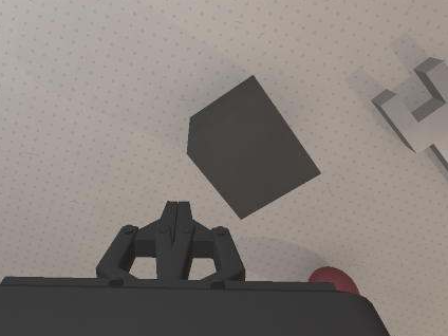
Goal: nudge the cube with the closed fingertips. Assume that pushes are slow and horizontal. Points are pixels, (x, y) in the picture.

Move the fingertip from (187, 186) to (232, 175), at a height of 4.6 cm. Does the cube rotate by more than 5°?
Yes.
